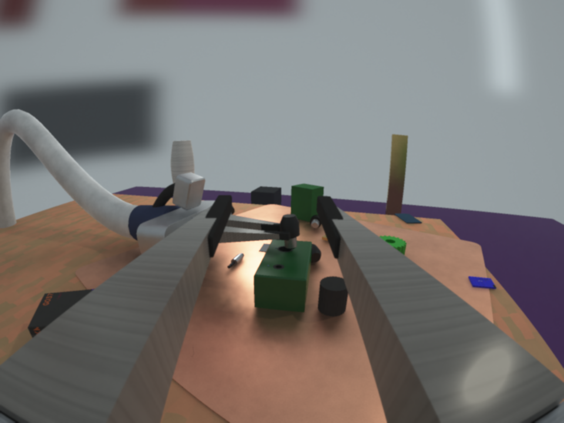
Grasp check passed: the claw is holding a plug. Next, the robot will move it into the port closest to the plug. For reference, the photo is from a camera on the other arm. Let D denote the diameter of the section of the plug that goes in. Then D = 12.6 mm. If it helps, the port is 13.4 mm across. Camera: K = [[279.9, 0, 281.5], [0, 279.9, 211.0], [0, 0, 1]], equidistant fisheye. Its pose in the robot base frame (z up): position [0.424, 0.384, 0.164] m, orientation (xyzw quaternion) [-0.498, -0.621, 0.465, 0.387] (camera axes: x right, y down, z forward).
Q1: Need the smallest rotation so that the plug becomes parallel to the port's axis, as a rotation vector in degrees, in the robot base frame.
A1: [-5, 1, 0]
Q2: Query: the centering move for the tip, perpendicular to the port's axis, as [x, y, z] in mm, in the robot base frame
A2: [-1.3, -6.3, 0.0]
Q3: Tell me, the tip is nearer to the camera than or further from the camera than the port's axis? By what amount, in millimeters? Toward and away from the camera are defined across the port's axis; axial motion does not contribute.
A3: Can't tell exactly from this view: probably between 7.0 mm nearer and 5.0 mm further. I'd look again from closer, or from another side.
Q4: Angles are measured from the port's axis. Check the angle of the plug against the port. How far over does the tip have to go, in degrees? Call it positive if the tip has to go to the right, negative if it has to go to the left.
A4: -5°
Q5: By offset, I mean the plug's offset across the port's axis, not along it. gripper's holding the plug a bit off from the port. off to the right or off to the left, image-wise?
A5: to the right
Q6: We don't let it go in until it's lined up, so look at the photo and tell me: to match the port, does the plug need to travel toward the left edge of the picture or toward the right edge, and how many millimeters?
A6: Toward the left edge, 6.0 mm
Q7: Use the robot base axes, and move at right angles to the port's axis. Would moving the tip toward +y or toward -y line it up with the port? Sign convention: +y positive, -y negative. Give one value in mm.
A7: -6.3
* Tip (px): [291, 247]
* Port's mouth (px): [285, 248]
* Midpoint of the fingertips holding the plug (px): [293, 232]
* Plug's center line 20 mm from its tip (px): [289, 229]
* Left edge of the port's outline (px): [278, 248]
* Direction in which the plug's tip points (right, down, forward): [0.07, 0.97, 0.24]
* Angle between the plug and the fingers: 90°
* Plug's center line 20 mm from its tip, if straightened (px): [291, 229]
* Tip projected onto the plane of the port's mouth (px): [290, 250]
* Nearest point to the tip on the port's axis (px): [285, 246]
